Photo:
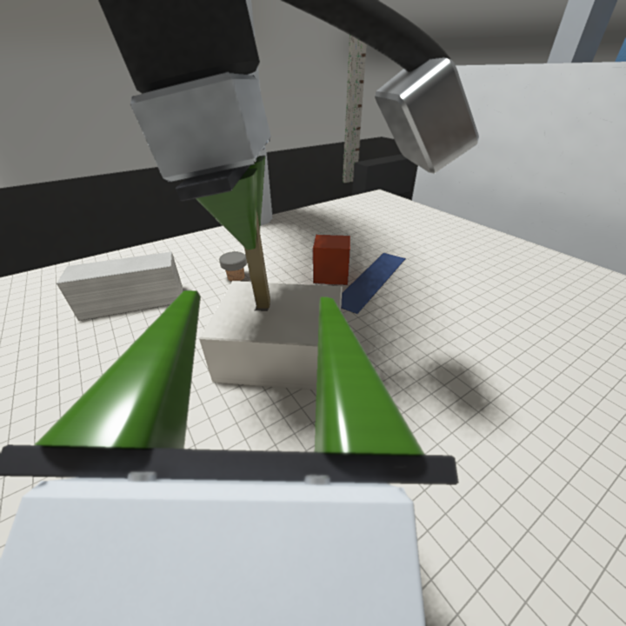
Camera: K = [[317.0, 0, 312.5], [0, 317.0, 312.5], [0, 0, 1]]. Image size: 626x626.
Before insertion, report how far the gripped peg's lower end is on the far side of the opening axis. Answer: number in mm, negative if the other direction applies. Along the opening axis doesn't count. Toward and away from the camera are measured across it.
-0.4
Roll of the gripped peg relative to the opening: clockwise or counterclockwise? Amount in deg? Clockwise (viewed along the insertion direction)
Hard to tell from this view: probably between 8° clockwise and 24° counterclockwise. A closer look or another angle would help.
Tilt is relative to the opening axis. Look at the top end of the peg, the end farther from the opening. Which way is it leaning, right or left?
Left
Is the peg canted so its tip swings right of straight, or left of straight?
Right
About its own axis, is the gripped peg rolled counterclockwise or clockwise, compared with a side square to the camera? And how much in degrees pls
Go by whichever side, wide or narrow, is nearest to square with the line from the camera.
Unclear from this view: somewhere between 32° clockwise and 0°. A closer look or another angle would help.
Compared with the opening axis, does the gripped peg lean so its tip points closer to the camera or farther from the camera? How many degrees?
farther, 9°
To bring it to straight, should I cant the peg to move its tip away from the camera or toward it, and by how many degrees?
Tip toward the camera, 9°
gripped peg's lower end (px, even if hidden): x=263, y=304
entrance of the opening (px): x=262, y=306
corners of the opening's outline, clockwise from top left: x=257, y=302, x=270, y=303, x=267, y=311, x=254, y=310
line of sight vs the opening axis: 54°
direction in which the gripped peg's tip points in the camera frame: [0.02, 0.69, 0.73]
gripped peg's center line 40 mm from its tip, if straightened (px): x=257, y=256
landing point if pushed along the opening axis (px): x=264, y=306
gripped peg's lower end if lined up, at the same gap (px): x=262, y=303
